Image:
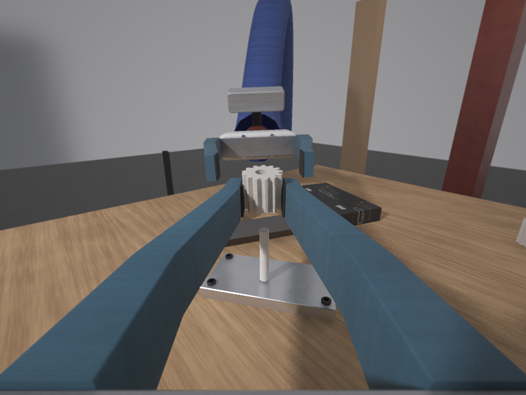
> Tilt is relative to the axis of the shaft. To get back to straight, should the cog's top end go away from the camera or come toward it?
Away
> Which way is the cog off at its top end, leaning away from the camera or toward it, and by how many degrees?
Toward the camera, 7°
